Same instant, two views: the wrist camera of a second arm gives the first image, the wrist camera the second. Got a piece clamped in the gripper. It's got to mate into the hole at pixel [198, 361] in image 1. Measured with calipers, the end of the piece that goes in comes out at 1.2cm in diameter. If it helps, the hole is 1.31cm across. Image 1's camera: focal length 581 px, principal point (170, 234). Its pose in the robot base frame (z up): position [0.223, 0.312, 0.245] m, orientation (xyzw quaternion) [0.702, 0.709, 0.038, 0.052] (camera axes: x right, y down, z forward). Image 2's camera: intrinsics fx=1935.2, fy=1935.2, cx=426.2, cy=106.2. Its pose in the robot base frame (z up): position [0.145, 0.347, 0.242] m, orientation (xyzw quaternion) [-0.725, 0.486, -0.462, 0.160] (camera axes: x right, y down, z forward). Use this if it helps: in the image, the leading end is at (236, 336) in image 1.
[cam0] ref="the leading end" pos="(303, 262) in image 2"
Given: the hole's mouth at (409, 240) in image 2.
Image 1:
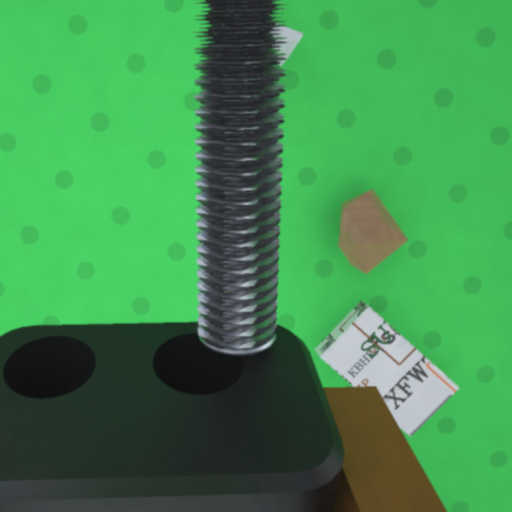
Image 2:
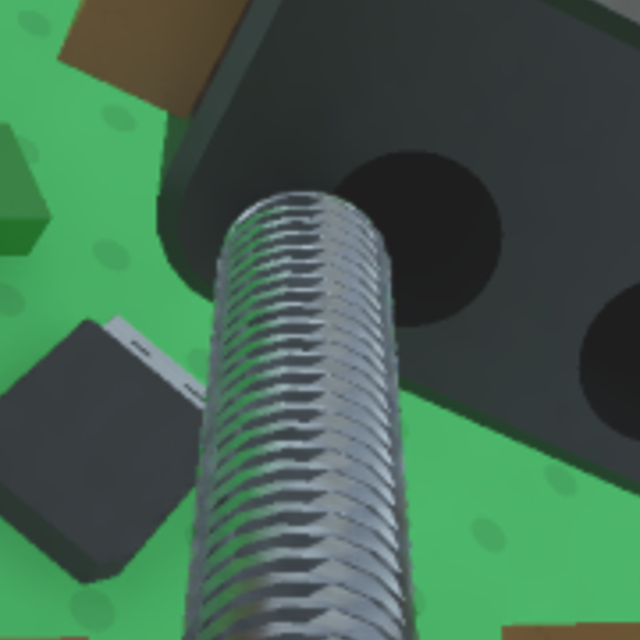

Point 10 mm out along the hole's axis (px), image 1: (199, 305)
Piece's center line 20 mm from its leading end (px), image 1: (238, 210)
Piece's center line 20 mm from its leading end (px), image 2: (301, 417)
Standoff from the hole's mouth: 0.9 mm
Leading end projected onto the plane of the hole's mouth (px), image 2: (302, 258)
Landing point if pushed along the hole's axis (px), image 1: (236, 340)
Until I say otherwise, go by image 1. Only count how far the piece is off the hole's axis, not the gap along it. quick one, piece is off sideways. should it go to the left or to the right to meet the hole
to the left
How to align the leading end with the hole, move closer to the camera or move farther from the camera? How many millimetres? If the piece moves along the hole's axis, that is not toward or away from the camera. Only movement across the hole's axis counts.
5.3 mm closer
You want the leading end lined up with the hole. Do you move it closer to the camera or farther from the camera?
Closer
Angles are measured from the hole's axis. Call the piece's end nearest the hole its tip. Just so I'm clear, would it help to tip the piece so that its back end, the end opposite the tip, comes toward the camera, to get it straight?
Yes
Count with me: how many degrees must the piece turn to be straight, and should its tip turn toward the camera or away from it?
8 degrees, away from the camera.
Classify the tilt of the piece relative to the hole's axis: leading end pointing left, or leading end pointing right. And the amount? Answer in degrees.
3° right
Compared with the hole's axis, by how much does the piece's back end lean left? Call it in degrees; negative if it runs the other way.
3
